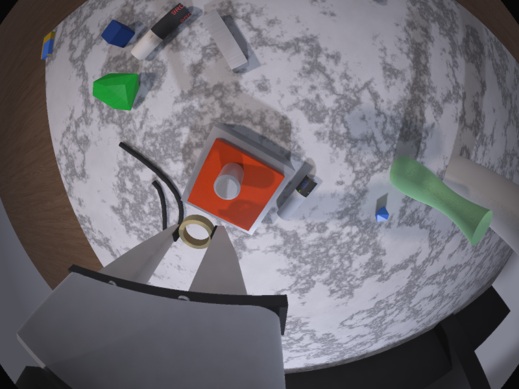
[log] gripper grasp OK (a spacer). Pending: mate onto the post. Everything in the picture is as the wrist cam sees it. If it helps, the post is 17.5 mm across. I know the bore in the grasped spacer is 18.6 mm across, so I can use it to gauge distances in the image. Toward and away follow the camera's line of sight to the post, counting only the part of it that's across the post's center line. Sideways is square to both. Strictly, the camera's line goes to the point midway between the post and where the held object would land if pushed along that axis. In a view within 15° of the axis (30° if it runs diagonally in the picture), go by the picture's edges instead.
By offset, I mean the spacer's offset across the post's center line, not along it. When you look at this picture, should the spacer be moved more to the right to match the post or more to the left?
right
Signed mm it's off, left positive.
6.3 mm
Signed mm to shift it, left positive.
-6.3 mm
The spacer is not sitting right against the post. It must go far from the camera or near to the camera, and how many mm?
Near to the camera, by 36.5 mm.
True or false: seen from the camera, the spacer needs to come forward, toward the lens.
True
